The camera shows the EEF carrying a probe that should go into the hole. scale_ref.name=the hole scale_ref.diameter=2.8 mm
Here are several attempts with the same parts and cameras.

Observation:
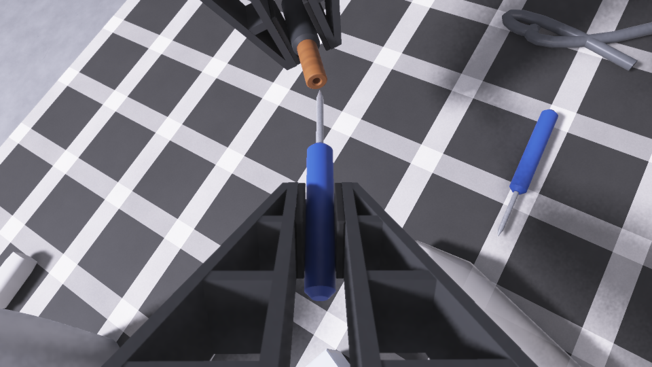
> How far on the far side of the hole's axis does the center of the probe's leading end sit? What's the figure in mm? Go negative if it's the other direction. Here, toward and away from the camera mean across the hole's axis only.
1.4

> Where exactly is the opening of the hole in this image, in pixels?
[316, 81]

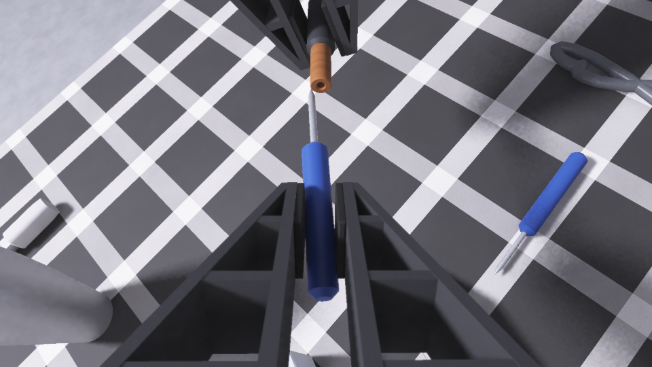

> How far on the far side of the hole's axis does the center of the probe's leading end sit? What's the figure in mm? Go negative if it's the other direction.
0.0

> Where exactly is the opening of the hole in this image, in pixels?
[320, 86]

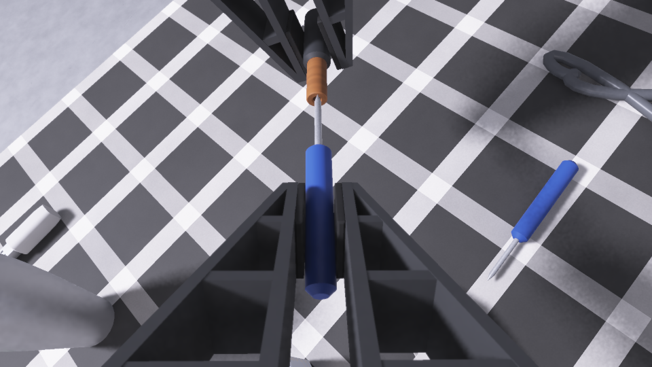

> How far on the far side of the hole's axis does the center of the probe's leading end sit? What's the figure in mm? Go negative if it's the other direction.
-2.8

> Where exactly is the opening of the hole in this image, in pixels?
[316, 100]

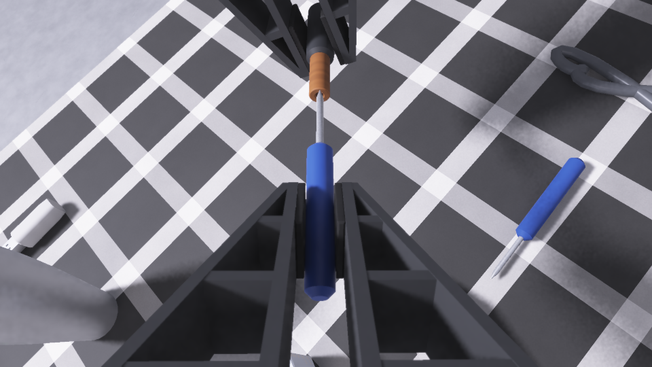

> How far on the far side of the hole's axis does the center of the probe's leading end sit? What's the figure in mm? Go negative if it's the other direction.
-3.0

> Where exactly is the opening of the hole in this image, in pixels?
[319, 95]

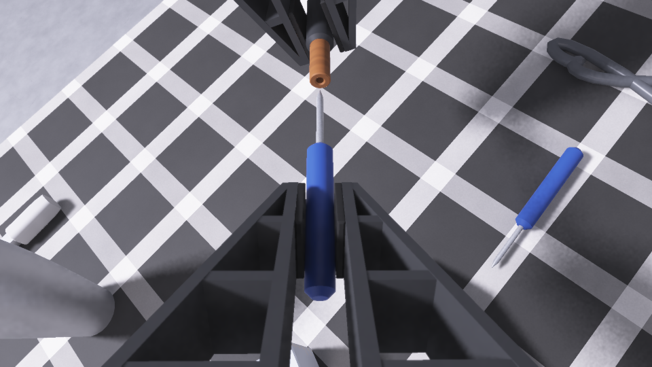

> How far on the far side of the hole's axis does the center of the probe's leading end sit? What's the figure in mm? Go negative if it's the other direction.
0.0

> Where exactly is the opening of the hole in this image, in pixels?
[319, 81]

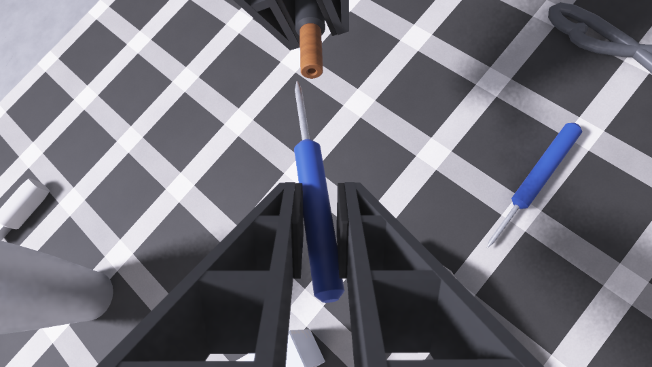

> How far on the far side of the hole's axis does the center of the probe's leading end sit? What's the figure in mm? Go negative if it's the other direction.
2.5

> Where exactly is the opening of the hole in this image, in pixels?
[311, 72]

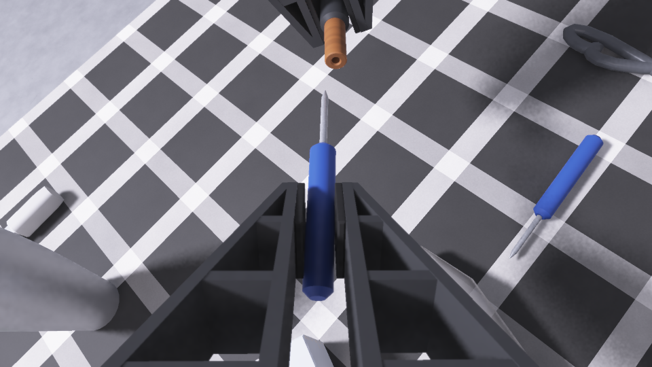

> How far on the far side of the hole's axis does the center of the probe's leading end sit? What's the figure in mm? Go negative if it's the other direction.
8.2

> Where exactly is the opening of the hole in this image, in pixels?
[335, 61]

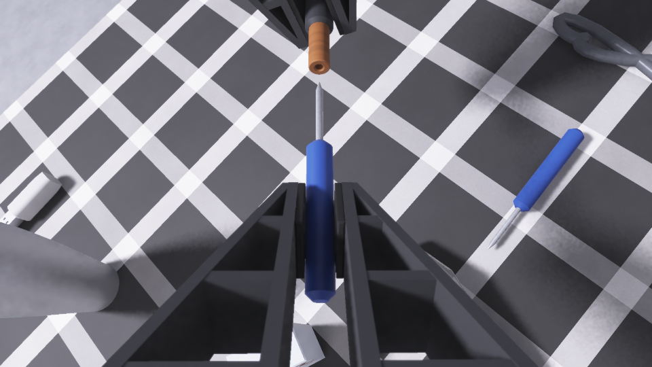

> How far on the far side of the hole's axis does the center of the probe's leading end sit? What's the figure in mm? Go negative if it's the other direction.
-0.1

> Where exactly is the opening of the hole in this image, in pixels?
[319, 67]
